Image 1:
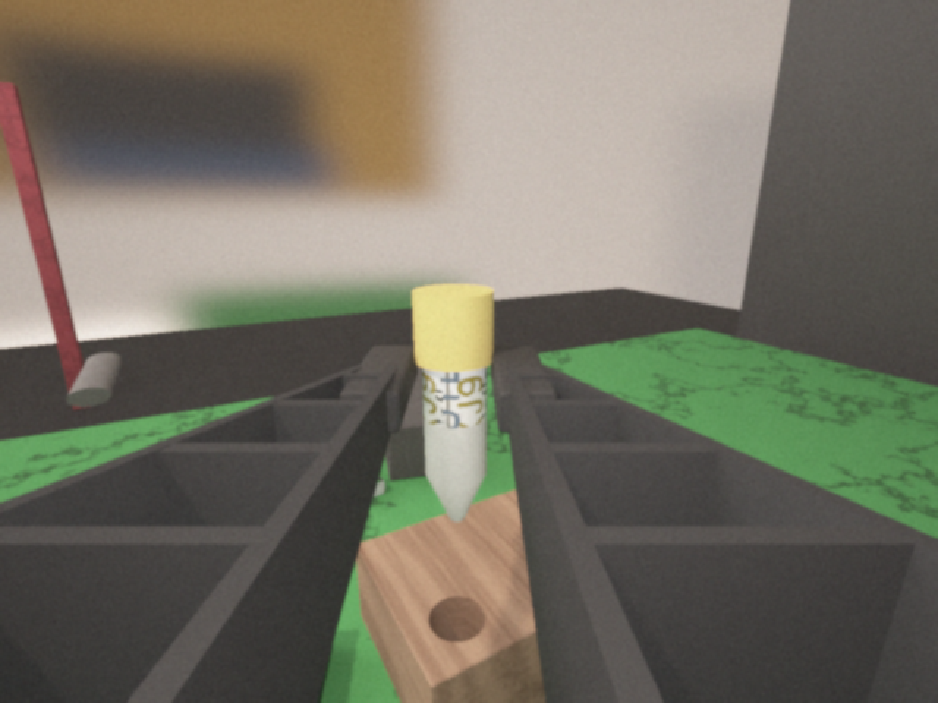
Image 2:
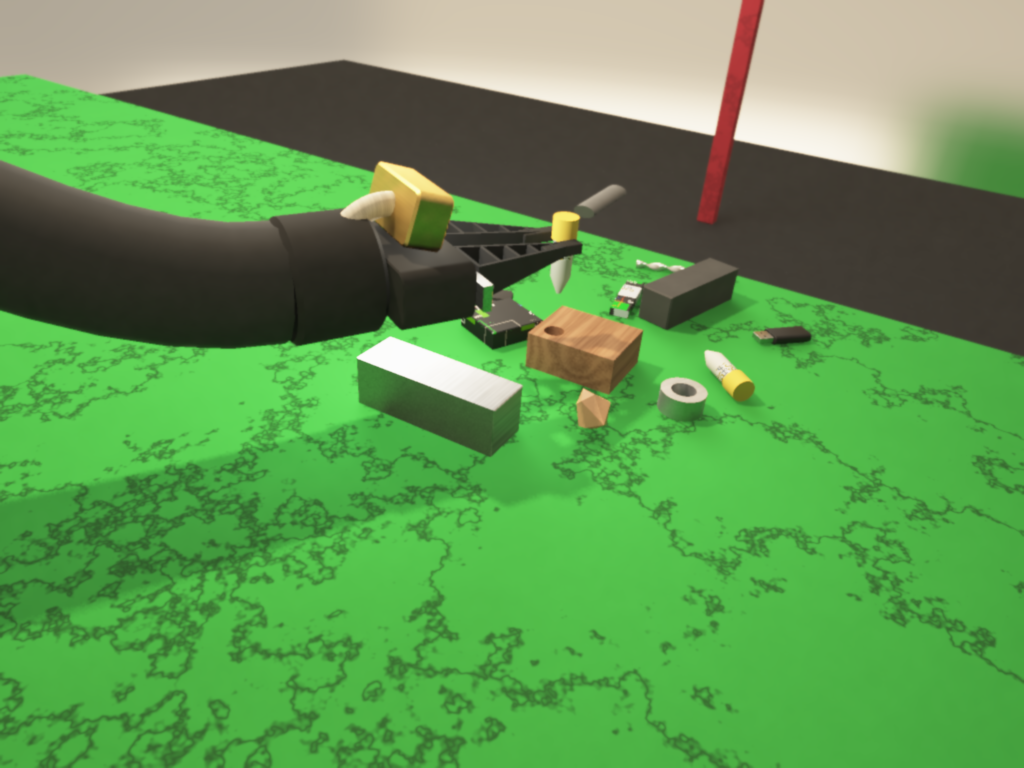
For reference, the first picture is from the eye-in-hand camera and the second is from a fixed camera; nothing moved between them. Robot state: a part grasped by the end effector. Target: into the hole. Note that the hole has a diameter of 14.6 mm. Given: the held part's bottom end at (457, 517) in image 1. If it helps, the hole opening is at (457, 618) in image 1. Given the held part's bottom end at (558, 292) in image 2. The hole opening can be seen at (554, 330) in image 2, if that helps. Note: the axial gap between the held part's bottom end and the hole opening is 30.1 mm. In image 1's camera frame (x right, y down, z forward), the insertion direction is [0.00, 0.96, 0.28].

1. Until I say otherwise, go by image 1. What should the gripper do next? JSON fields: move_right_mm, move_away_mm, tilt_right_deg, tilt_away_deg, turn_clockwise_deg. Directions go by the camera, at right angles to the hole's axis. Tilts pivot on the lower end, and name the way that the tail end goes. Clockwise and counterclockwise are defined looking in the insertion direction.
{"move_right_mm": -0.3, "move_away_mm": 0.0, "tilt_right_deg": 0, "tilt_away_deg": 0, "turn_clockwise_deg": 0}
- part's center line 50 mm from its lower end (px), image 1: (453, 312)
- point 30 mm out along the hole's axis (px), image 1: (455, 517)
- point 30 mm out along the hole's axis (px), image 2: (558, 292)
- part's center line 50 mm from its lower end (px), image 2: (565, 223)
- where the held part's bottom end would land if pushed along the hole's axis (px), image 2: (554, 331)
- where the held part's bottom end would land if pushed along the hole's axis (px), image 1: (458, 618)

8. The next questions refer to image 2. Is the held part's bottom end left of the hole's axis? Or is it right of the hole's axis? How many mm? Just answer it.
0 mm
